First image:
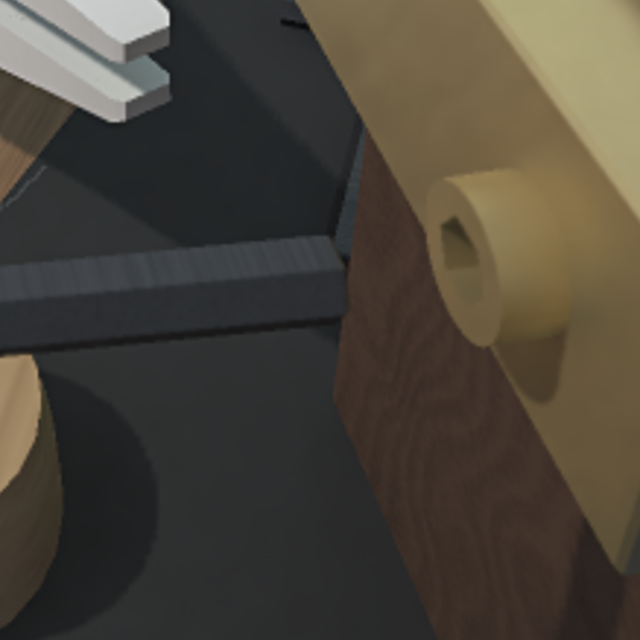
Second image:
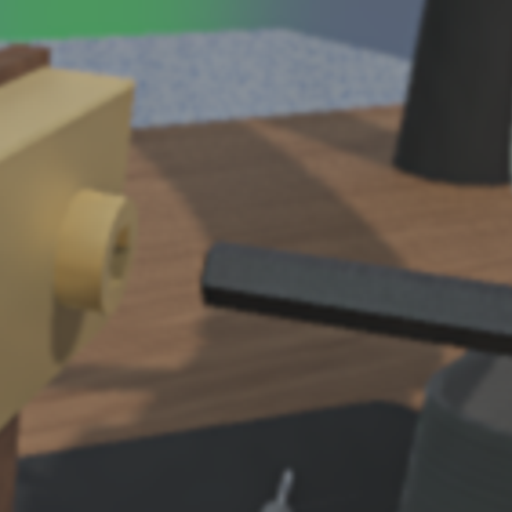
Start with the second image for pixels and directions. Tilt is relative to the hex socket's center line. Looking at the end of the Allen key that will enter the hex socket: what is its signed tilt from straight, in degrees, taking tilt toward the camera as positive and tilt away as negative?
-2°

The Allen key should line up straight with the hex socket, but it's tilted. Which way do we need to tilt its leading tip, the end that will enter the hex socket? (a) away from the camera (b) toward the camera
b
